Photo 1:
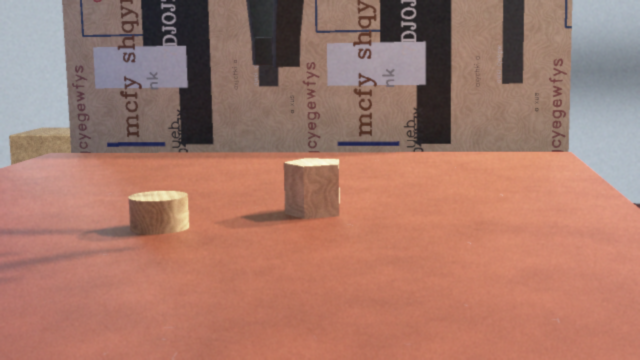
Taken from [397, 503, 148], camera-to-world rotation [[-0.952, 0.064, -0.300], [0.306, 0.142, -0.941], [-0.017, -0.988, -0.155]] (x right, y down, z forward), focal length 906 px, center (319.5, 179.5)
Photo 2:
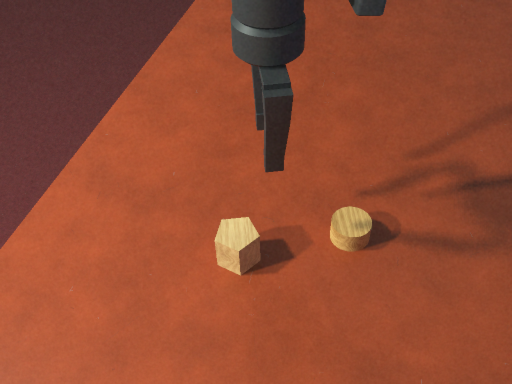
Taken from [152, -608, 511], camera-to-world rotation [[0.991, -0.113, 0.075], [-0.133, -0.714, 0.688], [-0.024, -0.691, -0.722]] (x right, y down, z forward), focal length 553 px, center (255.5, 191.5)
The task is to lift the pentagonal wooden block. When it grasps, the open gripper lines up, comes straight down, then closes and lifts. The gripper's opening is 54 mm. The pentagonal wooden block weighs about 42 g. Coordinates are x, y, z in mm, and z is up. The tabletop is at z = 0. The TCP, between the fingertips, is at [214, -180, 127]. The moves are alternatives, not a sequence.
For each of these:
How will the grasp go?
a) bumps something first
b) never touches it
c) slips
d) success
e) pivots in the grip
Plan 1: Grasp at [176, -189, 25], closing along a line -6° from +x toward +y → b
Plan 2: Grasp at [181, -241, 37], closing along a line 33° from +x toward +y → d
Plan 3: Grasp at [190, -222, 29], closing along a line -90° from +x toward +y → d
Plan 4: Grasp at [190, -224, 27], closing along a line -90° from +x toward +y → d
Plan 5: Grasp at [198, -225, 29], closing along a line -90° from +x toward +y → c
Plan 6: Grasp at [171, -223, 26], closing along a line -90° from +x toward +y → d
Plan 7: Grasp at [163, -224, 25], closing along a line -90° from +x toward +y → d
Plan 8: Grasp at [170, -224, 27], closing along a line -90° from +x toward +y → d
